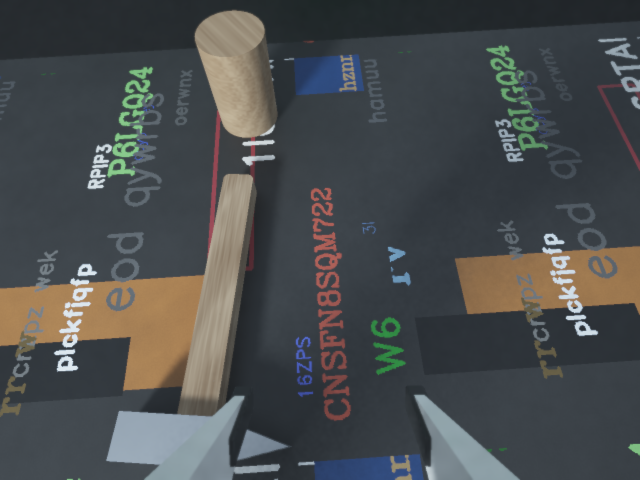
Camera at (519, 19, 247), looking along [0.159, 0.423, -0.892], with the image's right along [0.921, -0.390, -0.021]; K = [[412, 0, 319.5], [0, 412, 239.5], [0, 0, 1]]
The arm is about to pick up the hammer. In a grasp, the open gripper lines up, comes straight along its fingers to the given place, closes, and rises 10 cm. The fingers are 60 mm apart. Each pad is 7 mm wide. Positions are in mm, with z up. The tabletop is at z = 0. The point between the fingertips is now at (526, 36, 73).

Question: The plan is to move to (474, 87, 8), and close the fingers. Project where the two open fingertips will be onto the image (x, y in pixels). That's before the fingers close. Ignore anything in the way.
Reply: (157, 361) and (262, 360)

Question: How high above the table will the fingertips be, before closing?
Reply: 8 mm

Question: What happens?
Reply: It's held firmly, and lifts cleanly.

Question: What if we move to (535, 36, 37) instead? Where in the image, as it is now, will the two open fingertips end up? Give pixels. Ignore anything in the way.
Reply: (282, 398) and (408, 398)

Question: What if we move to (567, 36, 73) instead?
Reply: (346, 356) and (492, 355)
